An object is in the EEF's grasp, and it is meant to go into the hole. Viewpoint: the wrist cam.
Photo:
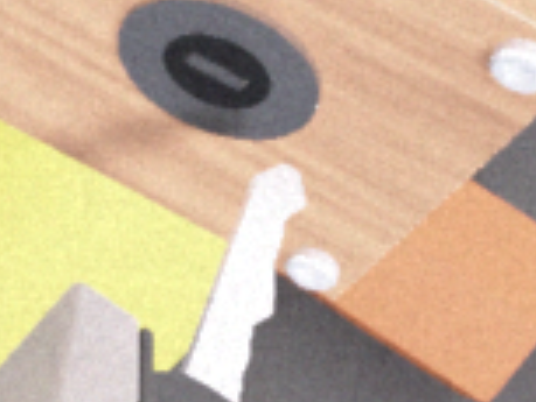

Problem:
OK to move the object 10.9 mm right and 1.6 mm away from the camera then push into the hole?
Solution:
Not yet. That move goes the wrong way. Twist the object 11.5° counterclockwise, as seen from its tail end. Shift the object 10.9 mm left and 1.6 mm away from the camera. Then push it straight in.
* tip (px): (287, 171)
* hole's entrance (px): (216, 71)
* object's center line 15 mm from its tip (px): (246, 288)
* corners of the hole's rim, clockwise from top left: (192, 52), (247, 81), (240, 91), (185, 61)
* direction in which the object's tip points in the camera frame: [0.36, -0.66, 0.66]
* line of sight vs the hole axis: 53.7°
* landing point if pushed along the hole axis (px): (312, 100)
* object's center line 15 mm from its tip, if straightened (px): (246, 288)
